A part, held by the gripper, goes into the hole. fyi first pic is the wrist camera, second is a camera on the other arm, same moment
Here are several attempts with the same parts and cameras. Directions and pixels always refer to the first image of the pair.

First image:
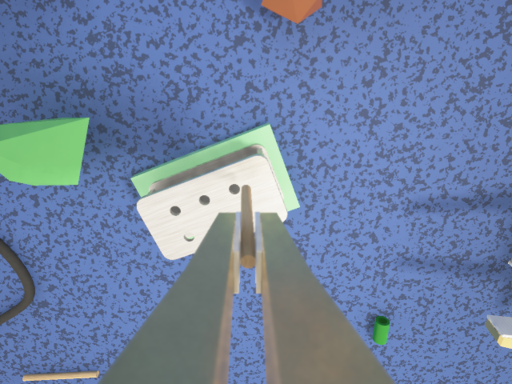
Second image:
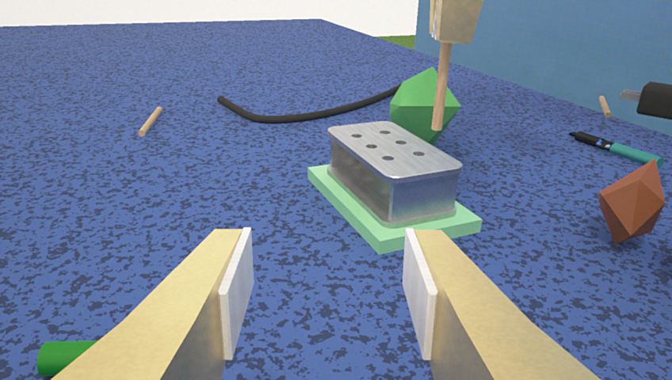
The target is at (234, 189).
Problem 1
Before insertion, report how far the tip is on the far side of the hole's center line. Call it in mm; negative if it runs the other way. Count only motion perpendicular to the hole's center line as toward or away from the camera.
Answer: -6.6
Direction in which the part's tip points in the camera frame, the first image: [-0.03, -0.36, 0.93]

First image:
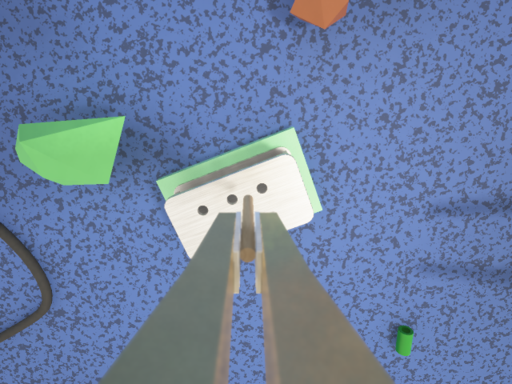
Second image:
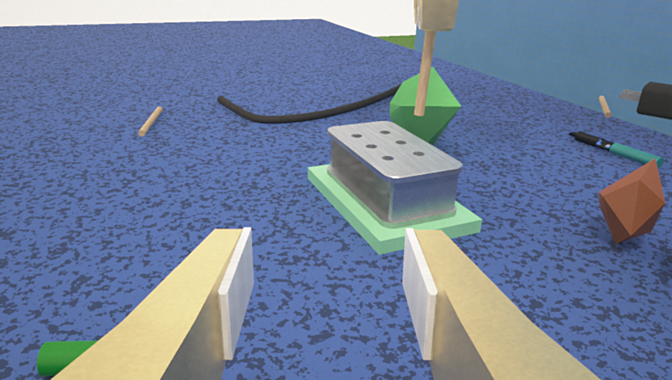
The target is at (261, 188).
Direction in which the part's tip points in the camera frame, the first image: [-0.01, -0.24, 0.97]

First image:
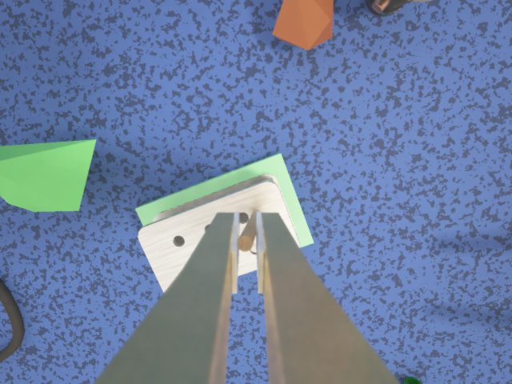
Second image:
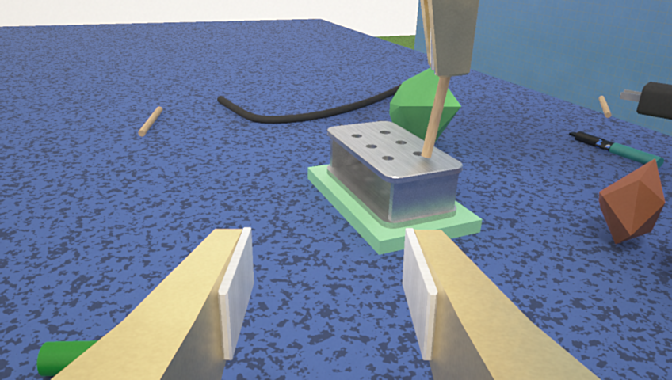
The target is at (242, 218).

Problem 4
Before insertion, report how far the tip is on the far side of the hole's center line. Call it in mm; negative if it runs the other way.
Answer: -3.1
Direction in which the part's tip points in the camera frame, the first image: [0.07, -0.06, 1.00]

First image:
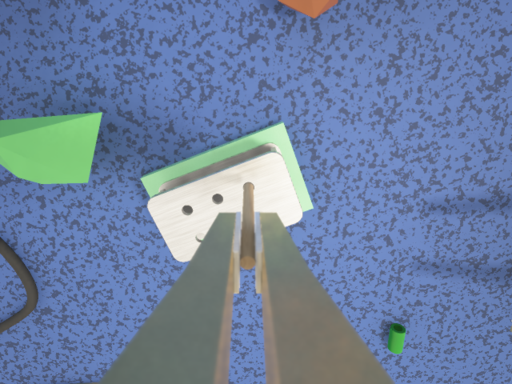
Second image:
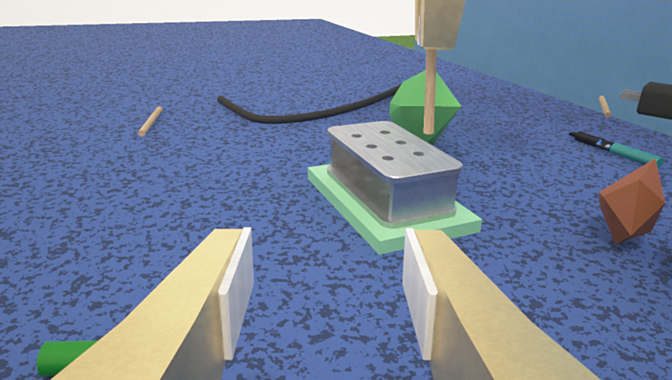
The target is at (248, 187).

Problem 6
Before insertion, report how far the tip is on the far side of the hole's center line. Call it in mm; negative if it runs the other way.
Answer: -4.0
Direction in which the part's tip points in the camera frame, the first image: [-0.01, -0.38, 0.92]

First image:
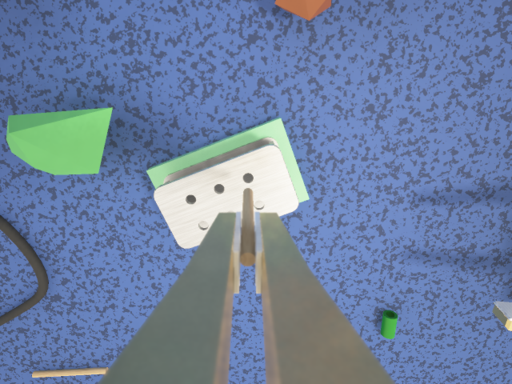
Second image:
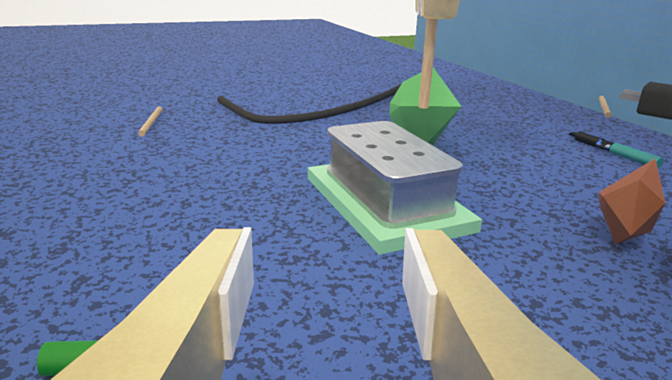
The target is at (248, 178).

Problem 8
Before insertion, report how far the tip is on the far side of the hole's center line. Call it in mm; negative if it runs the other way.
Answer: 0.0
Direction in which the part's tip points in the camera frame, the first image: [-0.01, -0.32, 0.95]
